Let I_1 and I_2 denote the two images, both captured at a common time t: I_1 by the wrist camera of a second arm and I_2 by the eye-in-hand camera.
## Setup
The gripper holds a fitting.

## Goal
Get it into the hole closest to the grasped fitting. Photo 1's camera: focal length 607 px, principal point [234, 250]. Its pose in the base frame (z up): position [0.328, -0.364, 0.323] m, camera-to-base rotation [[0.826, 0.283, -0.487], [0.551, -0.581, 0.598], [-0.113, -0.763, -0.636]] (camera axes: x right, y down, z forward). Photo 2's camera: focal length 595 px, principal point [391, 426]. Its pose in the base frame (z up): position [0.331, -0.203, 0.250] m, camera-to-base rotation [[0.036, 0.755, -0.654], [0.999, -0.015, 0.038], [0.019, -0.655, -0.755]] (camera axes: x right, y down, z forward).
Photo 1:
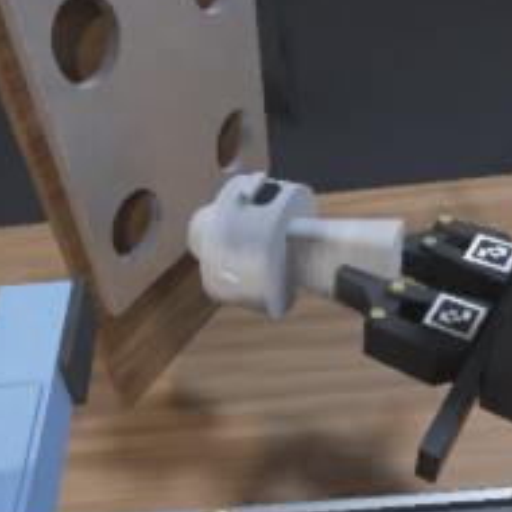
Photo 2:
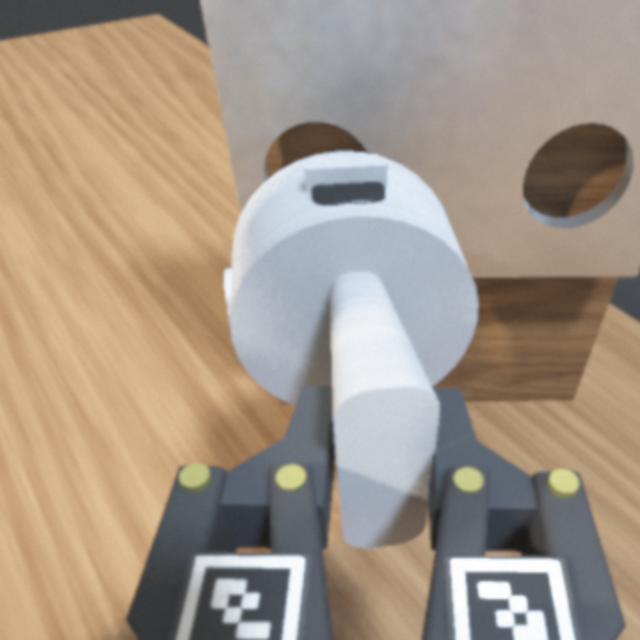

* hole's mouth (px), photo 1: [138, 224]
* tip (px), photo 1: [199, 231]
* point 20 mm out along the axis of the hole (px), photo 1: [172, 236]
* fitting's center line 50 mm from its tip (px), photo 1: [308, 255]
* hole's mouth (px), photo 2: [319, 179]
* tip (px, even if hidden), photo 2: [338, 226]
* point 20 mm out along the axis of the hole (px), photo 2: [316, 213]
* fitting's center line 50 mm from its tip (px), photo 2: [361, 349]
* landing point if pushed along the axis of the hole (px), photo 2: [340, 172]
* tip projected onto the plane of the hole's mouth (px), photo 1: [146, 213]
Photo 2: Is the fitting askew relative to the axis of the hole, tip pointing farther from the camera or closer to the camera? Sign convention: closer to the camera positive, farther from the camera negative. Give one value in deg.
-1
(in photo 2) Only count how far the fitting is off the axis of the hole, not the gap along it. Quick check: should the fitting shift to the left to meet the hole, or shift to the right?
It should shift to the left.
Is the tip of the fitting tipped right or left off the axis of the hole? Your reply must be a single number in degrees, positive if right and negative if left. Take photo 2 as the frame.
-7
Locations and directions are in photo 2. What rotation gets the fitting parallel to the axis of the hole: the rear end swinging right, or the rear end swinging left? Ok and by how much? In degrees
left, 7 degrees
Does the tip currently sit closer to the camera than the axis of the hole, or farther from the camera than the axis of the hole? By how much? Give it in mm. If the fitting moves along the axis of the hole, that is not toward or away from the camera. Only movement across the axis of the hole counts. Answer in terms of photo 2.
closer, 3 mm
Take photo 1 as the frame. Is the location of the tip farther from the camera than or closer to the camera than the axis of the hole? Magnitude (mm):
farther, 3 mm
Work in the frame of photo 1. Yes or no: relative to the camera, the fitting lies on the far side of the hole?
Yes
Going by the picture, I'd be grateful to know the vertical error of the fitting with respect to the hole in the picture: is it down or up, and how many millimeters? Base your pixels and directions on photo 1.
Up, 6 mm
